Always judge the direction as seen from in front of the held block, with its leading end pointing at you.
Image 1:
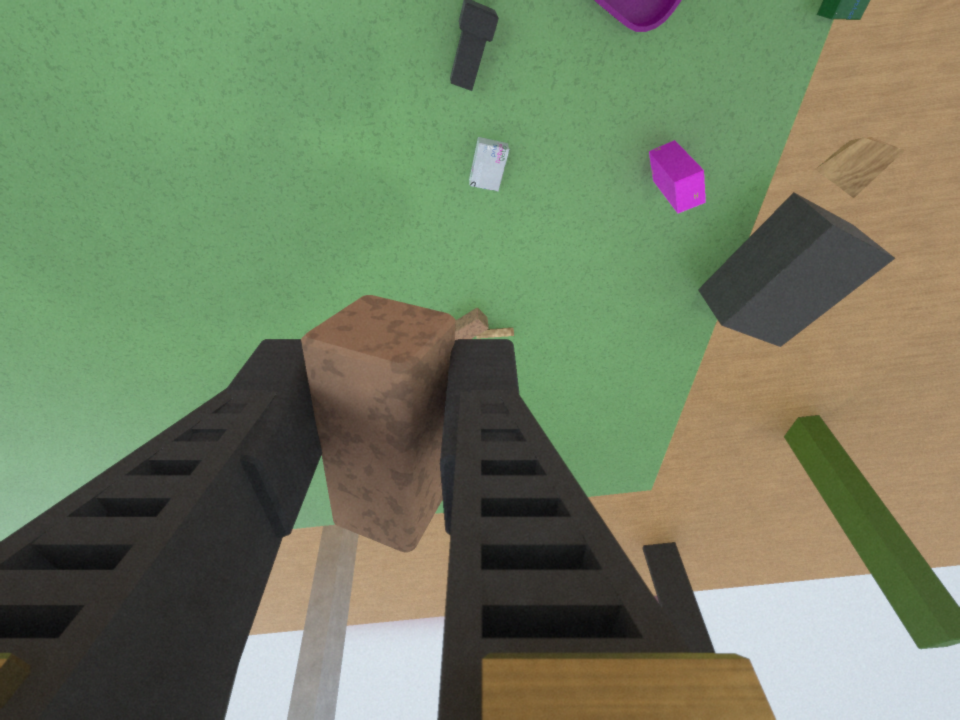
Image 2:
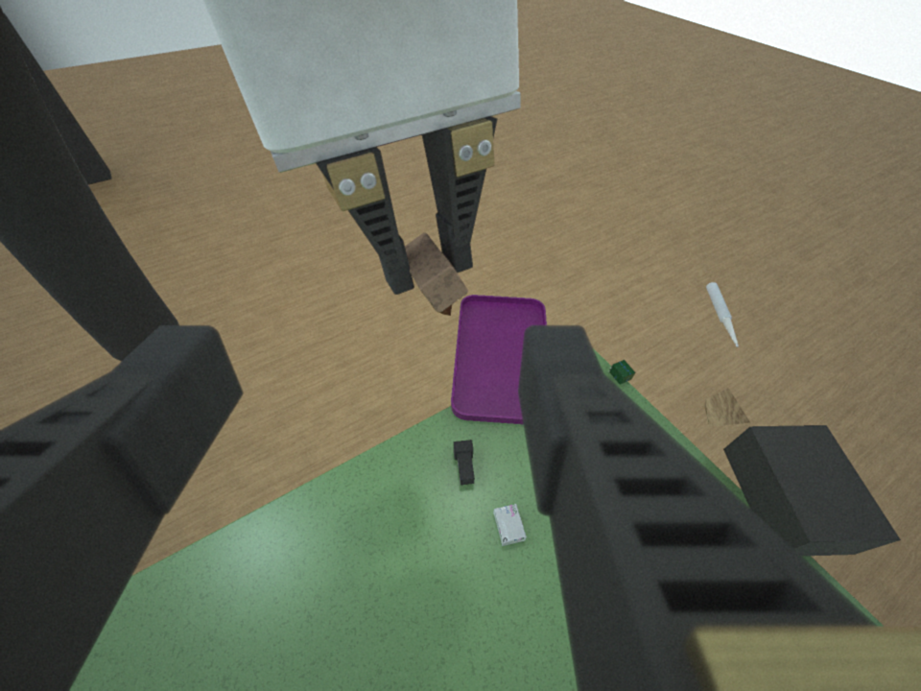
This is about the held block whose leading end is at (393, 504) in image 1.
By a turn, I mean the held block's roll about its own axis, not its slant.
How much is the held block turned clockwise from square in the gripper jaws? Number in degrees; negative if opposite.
-20.5
